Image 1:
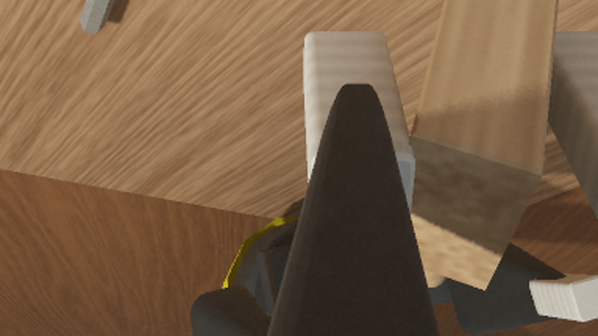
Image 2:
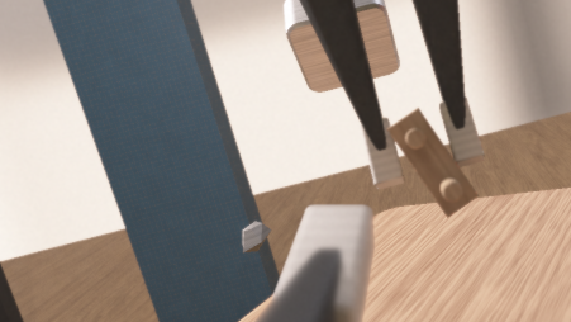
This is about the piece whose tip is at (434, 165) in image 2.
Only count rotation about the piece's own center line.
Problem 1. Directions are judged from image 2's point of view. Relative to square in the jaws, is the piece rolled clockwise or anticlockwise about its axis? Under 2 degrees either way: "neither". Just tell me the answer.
anticlockwise
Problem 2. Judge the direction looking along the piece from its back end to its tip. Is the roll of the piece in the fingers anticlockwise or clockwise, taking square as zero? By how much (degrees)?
19.3 degrees clockwise
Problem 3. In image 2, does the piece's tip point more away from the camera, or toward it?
toward
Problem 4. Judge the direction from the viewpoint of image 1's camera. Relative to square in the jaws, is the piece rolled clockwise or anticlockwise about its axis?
clockwise
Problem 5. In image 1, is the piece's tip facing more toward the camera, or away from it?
away
